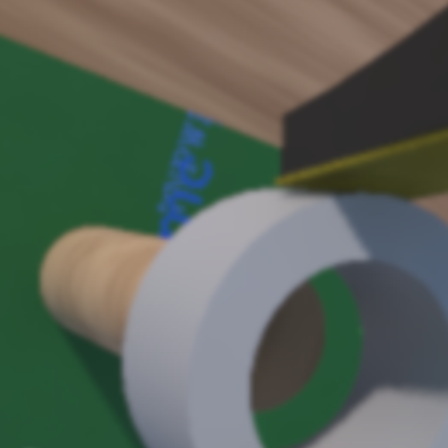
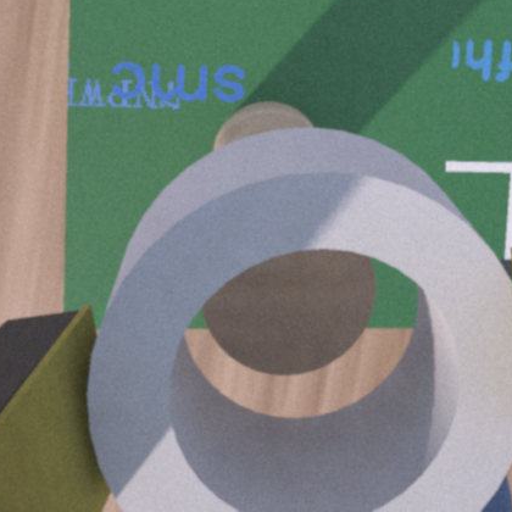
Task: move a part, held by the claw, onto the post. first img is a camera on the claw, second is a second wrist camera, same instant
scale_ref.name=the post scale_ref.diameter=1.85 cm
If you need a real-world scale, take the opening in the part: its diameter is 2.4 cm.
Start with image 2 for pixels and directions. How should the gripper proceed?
It's lined up and straight, so push it straight on.
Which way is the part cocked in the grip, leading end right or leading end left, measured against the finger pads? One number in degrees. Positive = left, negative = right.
9
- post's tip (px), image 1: (257, 336)
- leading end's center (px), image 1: (273, 350)
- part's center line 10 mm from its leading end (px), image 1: (317, 365)
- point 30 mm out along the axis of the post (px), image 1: (405, 385)
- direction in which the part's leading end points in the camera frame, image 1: [-0.40, -0.13, 0.91]
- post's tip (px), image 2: (289, 292)
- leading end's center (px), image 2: (301, 305)
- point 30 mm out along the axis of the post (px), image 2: (313, 445)
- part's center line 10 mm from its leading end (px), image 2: (309, 348)
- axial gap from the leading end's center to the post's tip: 4.1 mm
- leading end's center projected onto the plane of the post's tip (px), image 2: (298, 290)
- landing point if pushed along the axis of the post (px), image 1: (256, 344)
